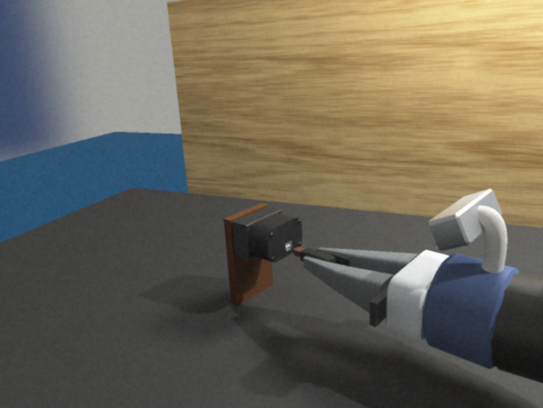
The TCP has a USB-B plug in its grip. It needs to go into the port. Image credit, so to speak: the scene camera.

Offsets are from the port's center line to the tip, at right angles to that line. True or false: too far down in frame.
True
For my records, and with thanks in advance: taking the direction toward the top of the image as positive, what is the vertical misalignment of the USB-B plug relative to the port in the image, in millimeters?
-2.8 mm
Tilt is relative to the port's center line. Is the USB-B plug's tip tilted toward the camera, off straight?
No.
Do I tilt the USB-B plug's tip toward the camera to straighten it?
Yes.
